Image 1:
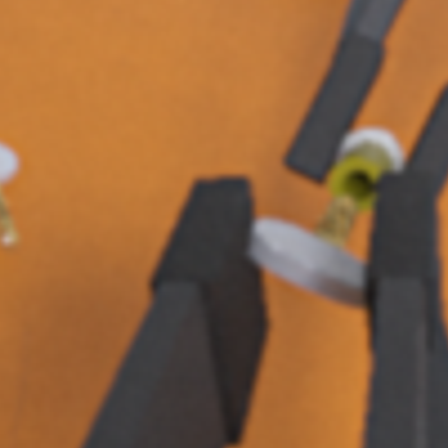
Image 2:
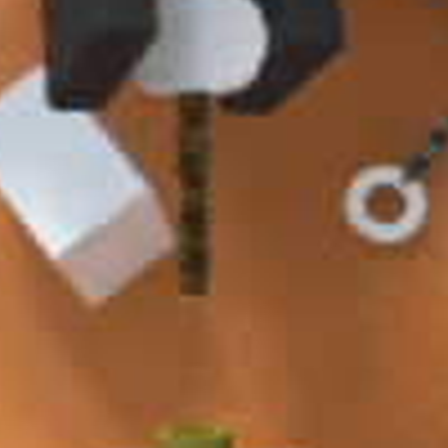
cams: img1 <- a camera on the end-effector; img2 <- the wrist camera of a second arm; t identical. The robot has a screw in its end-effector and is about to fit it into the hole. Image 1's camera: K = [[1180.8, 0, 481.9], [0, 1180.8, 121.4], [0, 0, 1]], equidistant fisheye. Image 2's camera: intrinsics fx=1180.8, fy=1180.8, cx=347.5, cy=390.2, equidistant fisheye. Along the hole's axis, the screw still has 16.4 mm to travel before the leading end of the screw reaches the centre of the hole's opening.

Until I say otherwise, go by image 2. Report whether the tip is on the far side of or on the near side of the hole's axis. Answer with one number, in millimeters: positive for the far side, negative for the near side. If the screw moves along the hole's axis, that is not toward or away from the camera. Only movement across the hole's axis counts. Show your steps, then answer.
Image 2: tip at [195, 300], hole at [193, 431]
Image 1: tip at [342, 211], hole at [358, 185]
Let g be the gap along the axis, d the offset away from image 2's camera, and s the offset to the right in image 2
s ≈ 0.5 mm
In image 2 it looks 16.4 mm out along the axis: 0.99 g + 0.15 d = 16.4
In image 1 it looks 4.7 mm out along the axis: 0.22 g + 0.96 d + 0.16 s = 4.7
Solving: g = 16.4 mm, d = 1.1 mm
So: 1.1
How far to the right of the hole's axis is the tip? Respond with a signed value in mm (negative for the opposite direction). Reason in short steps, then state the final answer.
Tip at [195, 300], hole at [193, 431]
Gap along the axis ≈ 16.4 mm
Pushed straight in, it lands at [197, 430]
Its miss has a component of 4.1 px right
Scale that way ≈ 7.93 px/mm
Offset = 4.1 / 7.93 = 0.5 mm
So: 0.5
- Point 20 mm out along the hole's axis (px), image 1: [344, 210]
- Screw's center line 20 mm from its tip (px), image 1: [327, 241]
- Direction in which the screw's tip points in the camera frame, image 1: [-0.01, -0.14, 0.99]
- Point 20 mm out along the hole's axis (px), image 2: [190, 271]
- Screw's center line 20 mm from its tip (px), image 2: [192, 140]
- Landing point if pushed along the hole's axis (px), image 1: [353, 190]
